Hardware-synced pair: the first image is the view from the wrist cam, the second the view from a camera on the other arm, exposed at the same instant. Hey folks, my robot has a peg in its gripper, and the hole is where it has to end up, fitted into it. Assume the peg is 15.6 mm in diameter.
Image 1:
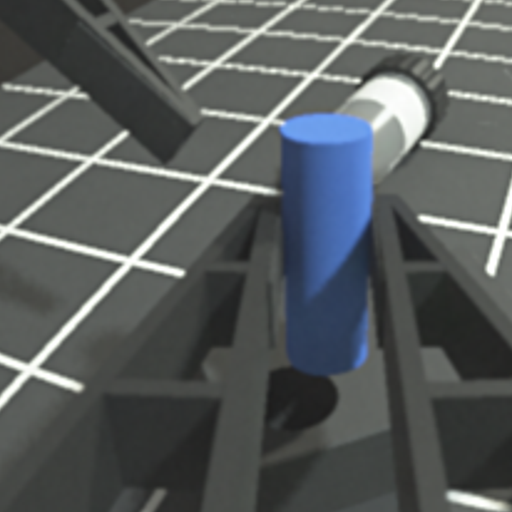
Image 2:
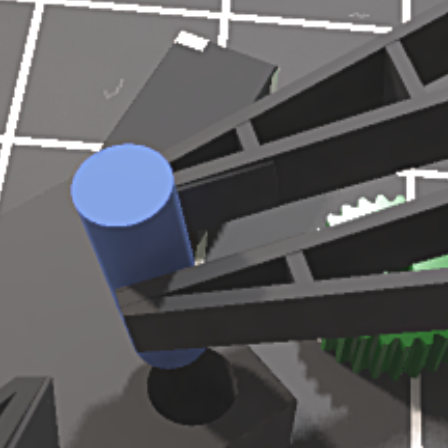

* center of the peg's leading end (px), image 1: x=326, y=352
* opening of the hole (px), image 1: x=293, y=396
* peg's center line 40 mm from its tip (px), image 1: x=326, y=159
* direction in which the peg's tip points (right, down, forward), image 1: [0.00, 0.92, 0.40]
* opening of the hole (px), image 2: x=192, y=384
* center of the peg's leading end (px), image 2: x=171, y=333
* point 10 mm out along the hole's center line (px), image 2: x=192, y=360
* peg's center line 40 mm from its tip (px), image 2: x=129, y=207
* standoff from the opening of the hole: 10 mm
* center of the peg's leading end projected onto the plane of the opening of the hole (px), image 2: x=172, y=359
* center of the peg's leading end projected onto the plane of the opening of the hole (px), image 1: x=327, y=388

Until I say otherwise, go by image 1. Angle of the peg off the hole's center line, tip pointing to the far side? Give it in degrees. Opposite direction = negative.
-7.7

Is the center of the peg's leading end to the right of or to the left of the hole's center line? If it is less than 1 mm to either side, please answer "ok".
right

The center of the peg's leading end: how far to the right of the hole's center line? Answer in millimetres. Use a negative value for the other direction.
7

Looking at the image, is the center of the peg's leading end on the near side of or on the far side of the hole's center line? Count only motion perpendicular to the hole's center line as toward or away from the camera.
far side

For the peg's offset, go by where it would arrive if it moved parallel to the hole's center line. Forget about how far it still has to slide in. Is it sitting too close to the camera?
No
